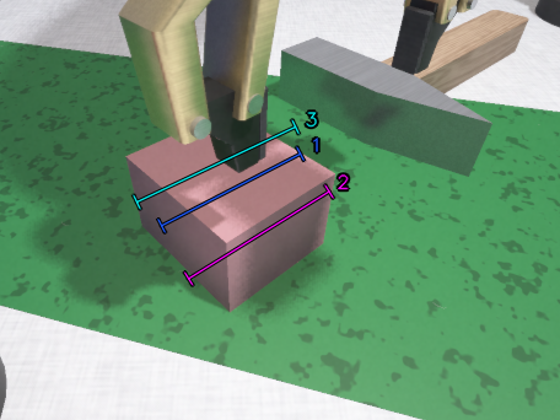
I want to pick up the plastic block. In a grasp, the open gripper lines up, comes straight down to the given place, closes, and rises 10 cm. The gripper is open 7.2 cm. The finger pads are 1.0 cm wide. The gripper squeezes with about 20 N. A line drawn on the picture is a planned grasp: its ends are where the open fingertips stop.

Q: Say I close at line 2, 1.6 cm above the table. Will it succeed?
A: Yes
